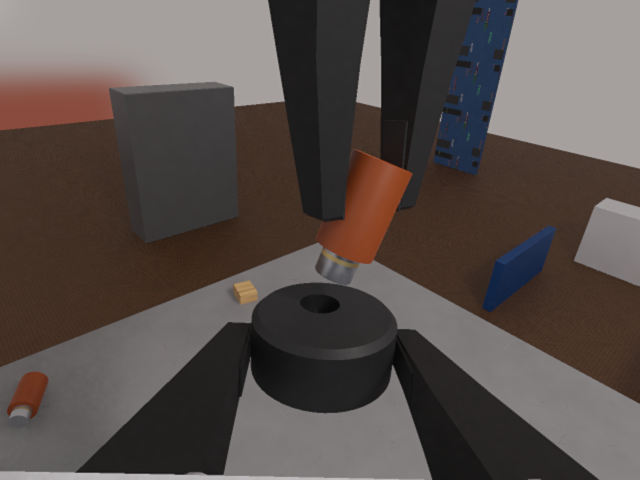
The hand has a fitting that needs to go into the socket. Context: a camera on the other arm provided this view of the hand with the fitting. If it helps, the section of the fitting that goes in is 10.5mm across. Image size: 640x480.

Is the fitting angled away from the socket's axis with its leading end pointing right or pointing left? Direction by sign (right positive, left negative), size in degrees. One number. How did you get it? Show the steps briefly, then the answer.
Leading end at (332,275)
30 mm back along its center line: (378,170)
If it were straight, that would be at (341,162)
The difference has a component of 38.0 px right
At about 4.06 px/mm, that's 38.0 / 4.06 = 9.4 mm
Its rear end leans asin(9.4 / 30) = 18° that way, so its leading end points left
Answer: -18

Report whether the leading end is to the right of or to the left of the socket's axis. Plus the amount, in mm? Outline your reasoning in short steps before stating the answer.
Leading end at (332,275), socket at (320,303)
Gap along the axis ≈ 8.2 mm
Pushed straight in, it lands at (330,303)
Its miss has a component of 10.3 px right
Scale that way ≈ 3.7 px/mm
Offset = 10.3 / 3.7 = 2.8 mm
Answer: 2.8 mm right

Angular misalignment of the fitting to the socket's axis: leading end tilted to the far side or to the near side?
Near side

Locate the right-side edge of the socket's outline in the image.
(340,305)

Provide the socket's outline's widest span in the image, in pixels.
40

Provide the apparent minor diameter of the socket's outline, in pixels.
19

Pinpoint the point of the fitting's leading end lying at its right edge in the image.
(349,282)

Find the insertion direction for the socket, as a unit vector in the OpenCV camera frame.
[-0.07, 0.95, 0.31]

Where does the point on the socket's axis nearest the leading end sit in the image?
(322,275)
